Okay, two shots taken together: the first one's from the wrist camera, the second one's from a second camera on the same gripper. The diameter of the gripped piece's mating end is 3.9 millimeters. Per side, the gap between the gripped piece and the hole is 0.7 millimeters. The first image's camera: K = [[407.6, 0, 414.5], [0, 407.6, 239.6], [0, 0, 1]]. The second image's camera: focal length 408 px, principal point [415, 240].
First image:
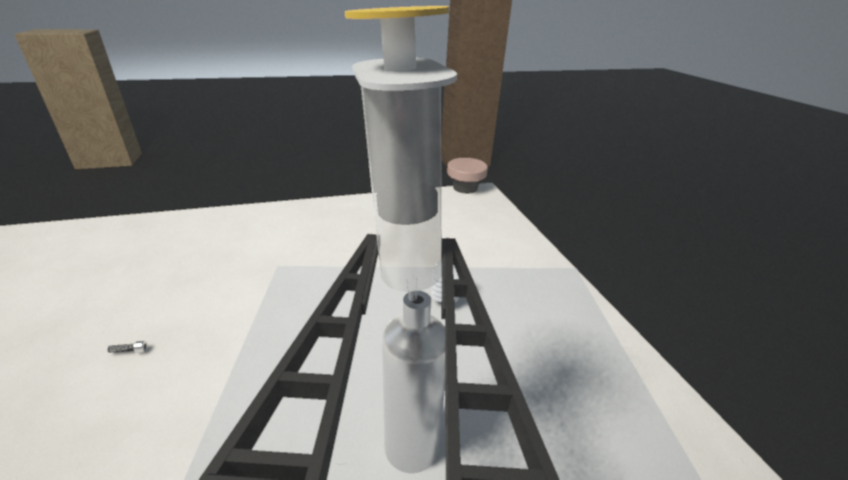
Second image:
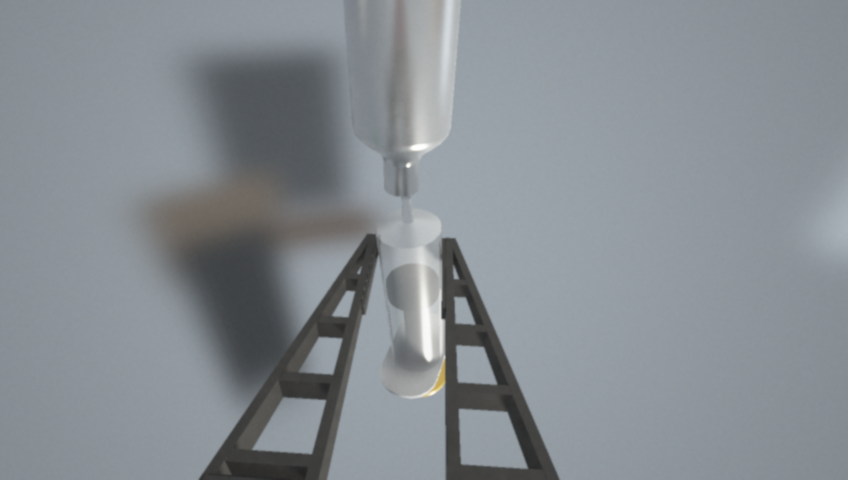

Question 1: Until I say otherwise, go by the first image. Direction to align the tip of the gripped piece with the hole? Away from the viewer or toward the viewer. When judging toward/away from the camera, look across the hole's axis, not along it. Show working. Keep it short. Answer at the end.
The first image: tip at [412, 298], hole at [417, 299]
The second image: tip at [406, 197], hole at [401, 187]
Let g be the gap along the axis, d the offset away from the first image's camera, and s the offset to the right in the first image
s ≈ -1.8 mm
In the first image it looks 0.4 mm out along the axis: 0.76 g + 0.66 d = 0.4
In the second image it looks 3.2 mm out along the axis: 0.86 g - 0.51 d - 0.06 s = 3.2
Solving: g = 2.4 mm, d = -2.1 mm
=> Away

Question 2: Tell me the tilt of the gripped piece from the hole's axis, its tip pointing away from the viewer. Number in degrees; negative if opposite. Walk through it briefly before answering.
If it were straight, the gripped piece would be seen about 49° from end-on
It's seen about 51° from end-on
Its back end leans 51 - 49 = 2° away from the viewer, so its tip points toward the viewer
=> -2

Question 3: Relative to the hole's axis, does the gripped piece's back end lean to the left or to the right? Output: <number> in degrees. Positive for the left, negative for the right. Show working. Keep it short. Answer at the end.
Tip at [412, 298]
50 mm back along its center line: [406, 181]
If it were straight, that would be at [416, 182]
The difference has a component of 10.2 px to the left
At about 3.02 px/mm, that's 10.2 / 3.02 = 3.4 mm
Its back end leans asin(3.4 / 50) = 4° that way, so its tip points to the right
=> 4
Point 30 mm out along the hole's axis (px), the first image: [419, 236]
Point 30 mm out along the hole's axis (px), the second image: [401, 256]
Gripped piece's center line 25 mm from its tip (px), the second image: [410, 254]
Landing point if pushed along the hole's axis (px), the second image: [406, 191]
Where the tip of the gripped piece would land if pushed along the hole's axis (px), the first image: [412, 302]

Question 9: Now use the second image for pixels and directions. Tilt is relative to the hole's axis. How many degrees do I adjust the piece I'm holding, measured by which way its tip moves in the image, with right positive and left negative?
4°
